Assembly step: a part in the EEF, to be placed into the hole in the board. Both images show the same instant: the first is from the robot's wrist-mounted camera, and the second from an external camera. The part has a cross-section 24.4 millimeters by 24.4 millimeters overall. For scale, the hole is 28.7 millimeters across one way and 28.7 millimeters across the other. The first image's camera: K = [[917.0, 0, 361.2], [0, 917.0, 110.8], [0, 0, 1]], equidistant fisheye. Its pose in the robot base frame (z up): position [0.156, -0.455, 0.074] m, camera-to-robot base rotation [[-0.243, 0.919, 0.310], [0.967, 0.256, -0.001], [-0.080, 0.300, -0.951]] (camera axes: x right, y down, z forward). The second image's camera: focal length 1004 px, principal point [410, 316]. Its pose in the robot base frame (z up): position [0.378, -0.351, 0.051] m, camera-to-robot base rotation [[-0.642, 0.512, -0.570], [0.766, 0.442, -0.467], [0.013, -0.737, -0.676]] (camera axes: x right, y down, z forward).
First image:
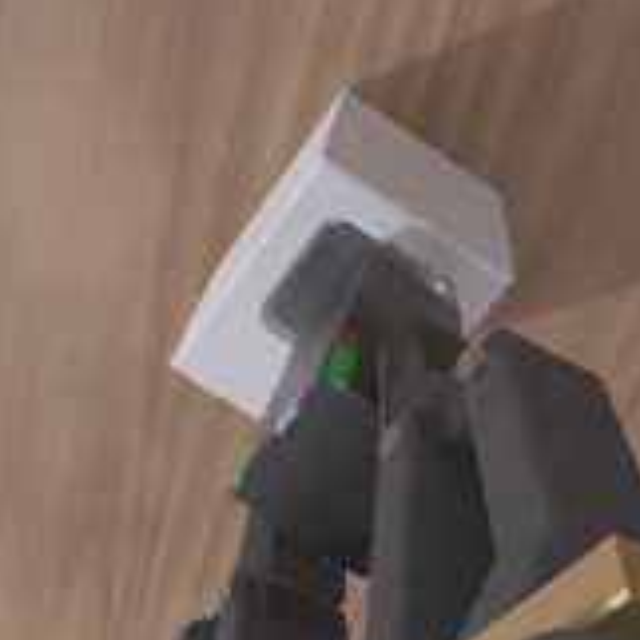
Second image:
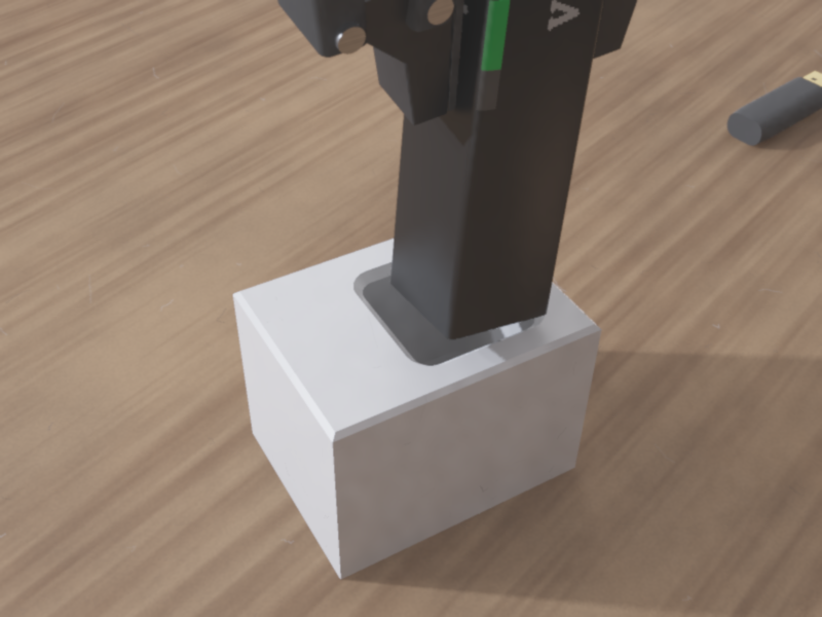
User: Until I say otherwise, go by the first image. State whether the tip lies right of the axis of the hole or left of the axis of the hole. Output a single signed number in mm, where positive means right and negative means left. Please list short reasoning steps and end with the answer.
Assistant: Tip at [380, 322], hole at [357, 307]
Gap along the axis ≈ 3.0 mm
Pushed straight in, it lands at [381, 315]
Its miss has a component of 25.4 px right
Scale that way ≈ 4.88 px/mm
Offset = 25.4 / 4.88 = 5.2 mm
Final answer: 5.2

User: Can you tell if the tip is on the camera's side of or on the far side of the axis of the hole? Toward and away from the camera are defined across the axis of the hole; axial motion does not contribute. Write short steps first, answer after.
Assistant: The first image: tip at [380, 322], hole at [357, 307]
The second image: tip at [467, 299], hole at [447, 298]
Let g be the gap along the axis, d the offset away from the first image's camera, and s the offset to the right in the first image
s ≈ 5.2 mm
In the first image it looks 2.3 mm out along the axis: 0.5 g + 0.86 d - 0.02 s = 2.3
In the second image it looks 0.0 mm out along the axis: 0.75 g - 0.58 d - 0.32 s = 0.0
Solving: g = 3.0 mm, d = 1.0 mm
Final answer: Far side

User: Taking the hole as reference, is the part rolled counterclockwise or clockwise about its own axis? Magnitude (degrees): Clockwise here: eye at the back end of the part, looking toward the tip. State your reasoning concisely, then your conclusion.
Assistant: Across its tip, its midline runs from [334, 290] to [427, 354]
Matched to the hole, that would run from [334, 290] to [427, 354]
So it's rolled about 0°
Final answer: 0°

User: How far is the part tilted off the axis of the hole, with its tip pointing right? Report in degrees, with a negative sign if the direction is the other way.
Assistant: 2

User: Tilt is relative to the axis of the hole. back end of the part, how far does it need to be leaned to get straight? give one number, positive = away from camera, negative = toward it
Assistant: +10°
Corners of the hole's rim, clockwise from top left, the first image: [337, 218], [455, 294], [375, 387], [262, 318]
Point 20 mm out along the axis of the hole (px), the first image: [348, 359]
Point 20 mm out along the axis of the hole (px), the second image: [451, 222]
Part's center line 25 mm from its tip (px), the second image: [481, 189]
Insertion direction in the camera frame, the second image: [-0.01, 0.74, 0.68]
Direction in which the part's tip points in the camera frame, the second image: [-0.08, 0.84, 0.54]
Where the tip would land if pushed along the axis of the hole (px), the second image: [466, 310]

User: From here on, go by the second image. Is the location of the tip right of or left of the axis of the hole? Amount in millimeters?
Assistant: 4.0 mm right
